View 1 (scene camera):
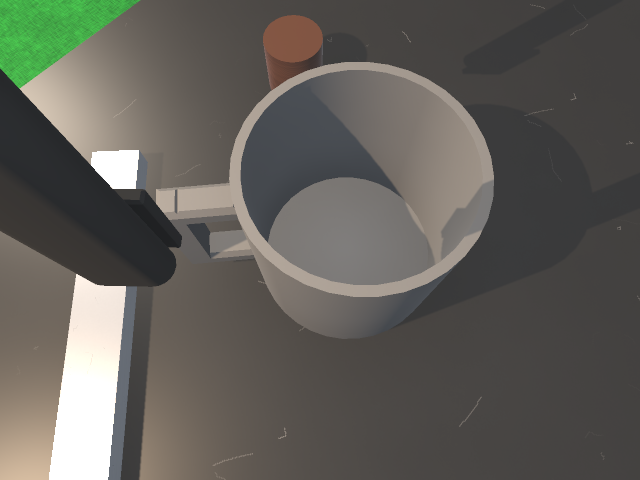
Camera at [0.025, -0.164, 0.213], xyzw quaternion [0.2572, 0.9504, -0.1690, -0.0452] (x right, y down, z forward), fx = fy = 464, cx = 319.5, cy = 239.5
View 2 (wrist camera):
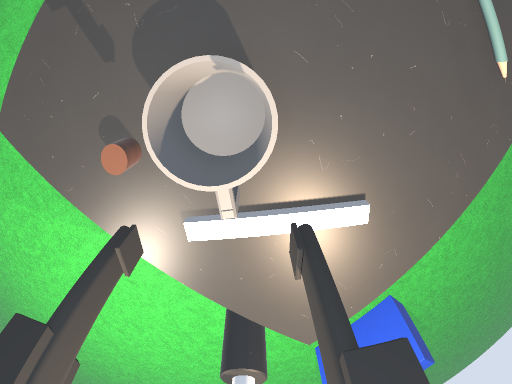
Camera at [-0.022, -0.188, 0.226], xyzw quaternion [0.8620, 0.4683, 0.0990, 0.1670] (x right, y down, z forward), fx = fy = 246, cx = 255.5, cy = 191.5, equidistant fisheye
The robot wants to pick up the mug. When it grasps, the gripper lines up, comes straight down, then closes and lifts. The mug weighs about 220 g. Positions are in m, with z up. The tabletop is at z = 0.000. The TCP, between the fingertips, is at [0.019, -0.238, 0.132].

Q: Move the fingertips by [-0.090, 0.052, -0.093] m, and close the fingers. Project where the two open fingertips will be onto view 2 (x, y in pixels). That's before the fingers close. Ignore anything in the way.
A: [171, 48] and [267, 41]

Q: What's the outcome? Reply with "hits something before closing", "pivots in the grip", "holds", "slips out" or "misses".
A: misses
